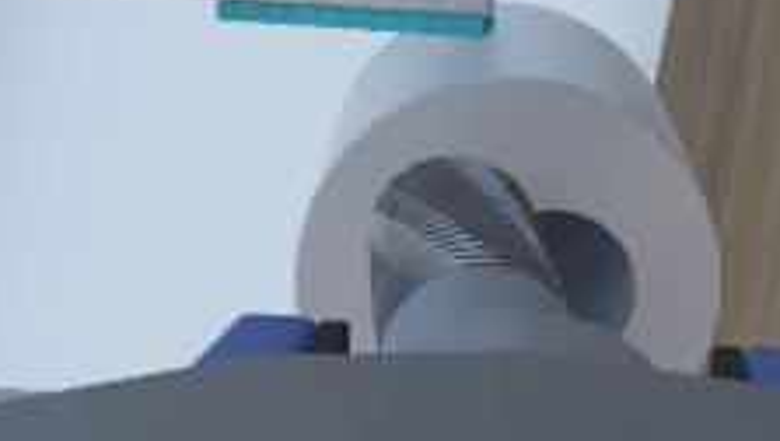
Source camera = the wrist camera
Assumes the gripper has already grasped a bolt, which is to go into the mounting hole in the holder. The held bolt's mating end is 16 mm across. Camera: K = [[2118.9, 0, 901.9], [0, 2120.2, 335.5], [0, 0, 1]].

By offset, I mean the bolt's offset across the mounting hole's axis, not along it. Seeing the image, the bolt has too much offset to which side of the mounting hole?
The left
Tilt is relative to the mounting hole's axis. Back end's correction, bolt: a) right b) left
b
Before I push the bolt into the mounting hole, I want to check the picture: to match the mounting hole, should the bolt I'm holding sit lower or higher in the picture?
lower
